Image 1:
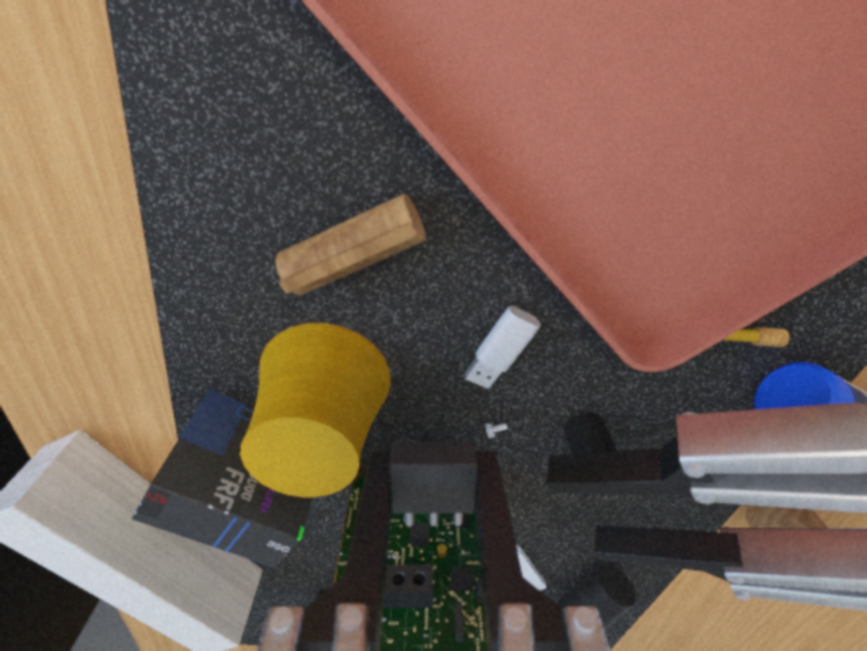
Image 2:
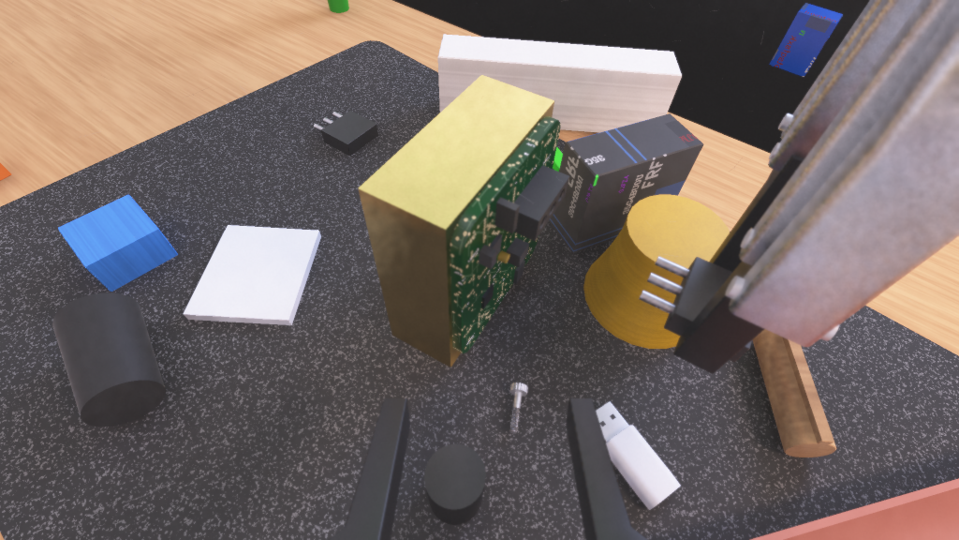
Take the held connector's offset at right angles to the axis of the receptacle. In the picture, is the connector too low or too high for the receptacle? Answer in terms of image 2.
It's too low in the picture.
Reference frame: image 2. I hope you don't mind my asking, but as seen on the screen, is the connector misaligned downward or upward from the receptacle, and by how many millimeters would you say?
Downward, 8 mm
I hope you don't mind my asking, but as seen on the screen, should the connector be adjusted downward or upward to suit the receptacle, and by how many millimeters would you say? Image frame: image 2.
Upward, 8 mm
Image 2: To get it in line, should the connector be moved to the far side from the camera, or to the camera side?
To the far side from the camera, 11 mm.
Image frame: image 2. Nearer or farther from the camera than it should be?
nearer
